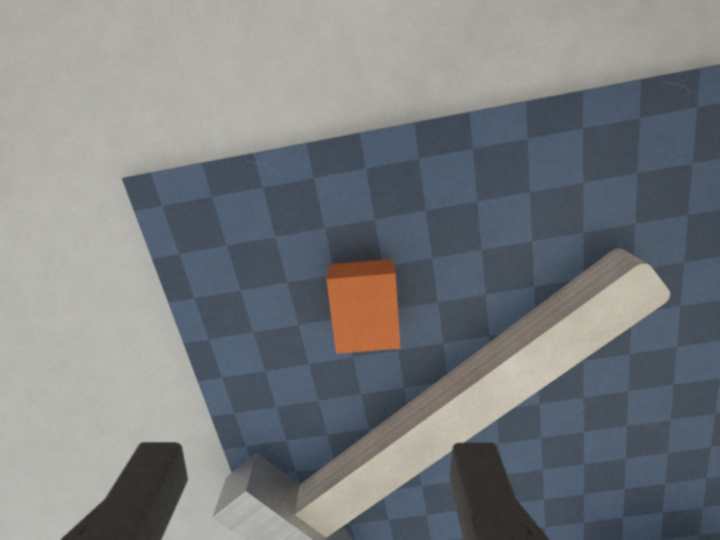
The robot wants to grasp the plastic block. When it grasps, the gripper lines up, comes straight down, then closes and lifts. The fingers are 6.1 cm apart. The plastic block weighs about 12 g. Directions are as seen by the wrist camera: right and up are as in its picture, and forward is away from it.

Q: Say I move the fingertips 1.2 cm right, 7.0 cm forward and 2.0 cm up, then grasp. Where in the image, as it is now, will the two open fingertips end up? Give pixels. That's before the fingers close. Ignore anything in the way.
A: [288, 334] and [446, 334]

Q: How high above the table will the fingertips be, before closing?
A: 1.9 cm

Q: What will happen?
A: The fingers miss it, and close on air.
